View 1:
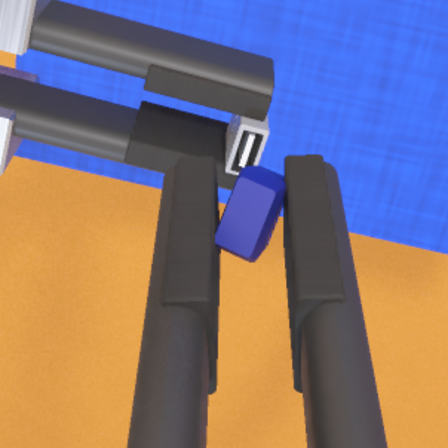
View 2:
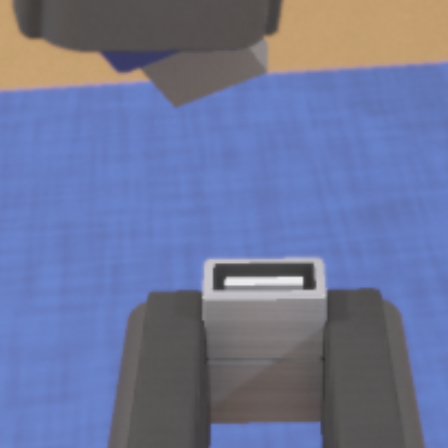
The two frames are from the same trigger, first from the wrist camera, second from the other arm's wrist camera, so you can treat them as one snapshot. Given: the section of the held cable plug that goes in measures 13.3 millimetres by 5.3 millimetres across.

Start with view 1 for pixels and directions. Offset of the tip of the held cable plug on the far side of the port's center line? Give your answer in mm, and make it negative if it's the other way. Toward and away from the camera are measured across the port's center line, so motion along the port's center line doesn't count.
-3.8

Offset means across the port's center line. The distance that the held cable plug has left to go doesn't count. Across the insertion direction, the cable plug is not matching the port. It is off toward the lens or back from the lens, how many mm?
Toward the lens, 3.8 mm.

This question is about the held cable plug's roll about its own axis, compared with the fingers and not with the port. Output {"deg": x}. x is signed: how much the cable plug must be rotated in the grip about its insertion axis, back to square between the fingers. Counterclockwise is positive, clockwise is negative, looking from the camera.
{"deg": 24}

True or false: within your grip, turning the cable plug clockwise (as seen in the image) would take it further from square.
True

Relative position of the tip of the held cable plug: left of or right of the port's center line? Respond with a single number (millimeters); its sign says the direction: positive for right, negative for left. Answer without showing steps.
+4.4

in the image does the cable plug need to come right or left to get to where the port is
left

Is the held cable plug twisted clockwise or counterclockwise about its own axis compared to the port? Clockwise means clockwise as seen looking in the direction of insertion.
Clockwise

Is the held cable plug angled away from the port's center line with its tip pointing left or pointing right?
Right

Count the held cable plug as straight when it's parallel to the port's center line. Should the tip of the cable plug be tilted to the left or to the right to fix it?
The tip should be tilted to the left.

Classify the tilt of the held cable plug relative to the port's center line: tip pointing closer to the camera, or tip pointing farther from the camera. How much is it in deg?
32° farther

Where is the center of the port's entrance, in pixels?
x=246, y=152

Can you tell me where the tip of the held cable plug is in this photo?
x=265, y=203

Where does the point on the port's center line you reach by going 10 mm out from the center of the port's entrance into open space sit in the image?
x=247, y=172

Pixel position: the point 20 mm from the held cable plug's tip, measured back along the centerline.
x=256, y=209

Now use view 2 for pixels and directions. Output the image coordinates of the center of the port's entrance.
x=264, y=276

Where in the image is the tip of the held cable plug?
x=221, y=76

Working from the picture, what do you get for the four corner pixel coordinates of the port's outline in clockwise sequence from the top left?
x=213, y=263, x=314, y=262, x=316, y=290, x=212, y=291

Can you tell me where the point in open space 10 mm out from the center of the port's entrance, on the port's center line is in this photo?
x=263, y=217

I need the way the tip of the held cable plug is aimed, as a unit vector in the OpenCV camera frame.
[0.47, 0.58, 0.66]

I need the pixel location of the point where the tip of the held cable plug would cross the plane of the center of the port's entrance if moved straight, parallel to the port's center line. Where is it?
x=228, y=263

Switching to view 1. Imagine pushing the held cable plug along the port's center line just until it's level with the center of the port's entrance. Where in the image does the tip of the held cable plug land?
x=261, y=140

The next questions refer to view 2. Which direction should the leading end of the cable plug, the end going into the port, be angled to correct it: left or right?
left

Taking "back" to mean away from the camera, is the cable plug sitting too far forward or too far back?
too far back

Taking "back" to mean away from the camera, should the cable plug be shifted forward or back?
forward

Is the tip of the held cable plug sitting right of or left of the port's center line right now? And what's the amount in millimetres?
5.0 mm left

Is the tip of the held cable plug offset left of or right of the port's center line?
Left
